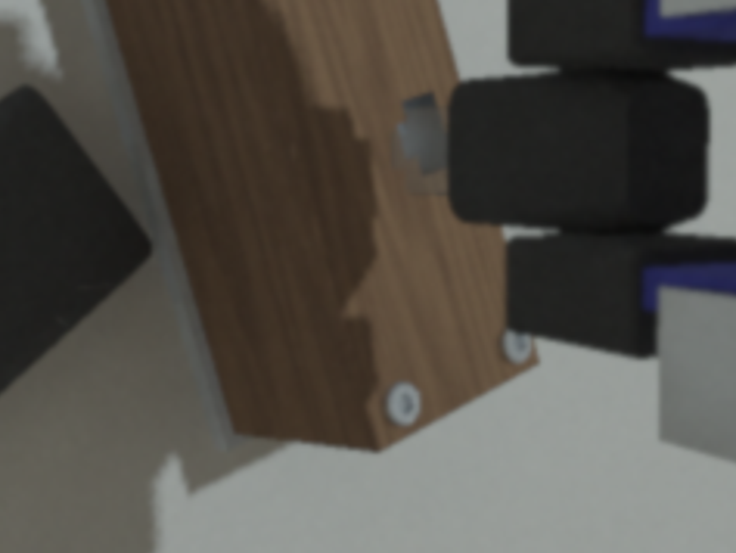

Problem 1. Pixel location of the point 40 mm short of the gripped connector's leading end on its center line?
[637, 151]
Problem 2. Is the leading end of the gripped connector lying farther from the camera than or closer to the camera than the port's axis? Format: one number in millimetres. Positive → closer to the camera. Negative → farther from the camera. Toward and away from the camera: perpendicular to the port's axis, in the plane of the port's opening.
13.0
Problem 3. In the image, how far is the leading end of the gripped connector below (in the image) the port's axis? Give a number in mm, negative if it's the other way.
2.4
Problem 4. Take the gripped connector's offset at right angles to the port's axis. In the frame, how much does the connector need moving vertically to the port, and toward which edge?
2.4 mm, toward the top edge
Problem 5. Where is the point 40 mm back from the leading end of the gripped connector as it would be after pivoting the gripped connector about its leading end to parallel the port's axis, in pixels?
[670, 106]
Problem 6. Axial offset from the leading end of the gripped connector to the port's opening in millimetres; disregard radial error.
12.3 mm
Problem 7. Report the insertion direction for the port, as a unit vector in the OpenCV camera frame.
[-0.55, 0.11, 0.83]
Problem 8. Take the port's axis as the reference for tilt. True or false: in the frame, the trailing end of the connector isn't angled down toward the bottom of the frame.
False
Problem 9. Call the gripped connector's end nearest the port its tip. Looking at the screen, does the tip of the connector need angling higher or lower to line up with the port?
Lower
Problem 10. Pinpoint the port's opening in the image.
[428, 133]
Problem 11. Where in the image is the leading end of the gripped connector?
[424, 150]
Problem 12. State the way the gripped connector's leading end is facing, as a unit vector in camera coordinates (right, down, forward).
[-0.44, -0.02, 0.90]
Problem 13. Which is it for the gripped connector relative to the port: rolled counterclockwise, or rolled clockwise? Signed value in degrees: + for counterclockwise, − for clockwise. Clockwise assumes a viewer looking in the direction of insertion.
-16
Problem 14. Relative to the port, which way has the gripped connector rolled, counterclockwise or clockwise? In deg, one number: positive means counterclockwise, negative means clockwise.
-16
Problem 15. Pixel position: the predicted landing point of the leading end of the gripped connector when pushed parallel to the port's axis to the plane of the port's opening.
[367, 161]
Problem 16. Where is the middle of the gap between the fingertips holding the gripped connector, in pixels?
[584, 151]
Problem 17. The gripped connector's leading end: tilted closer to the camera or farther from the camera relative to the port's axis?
farther
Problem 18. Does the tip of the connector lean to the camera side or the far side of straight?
It leans to the far side, by 9°.
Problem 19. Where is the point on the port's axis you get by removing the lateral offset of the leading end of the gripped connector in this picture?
[486, 121]
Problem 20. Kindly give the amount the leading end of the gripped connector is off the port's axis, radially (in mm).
13.3 mm
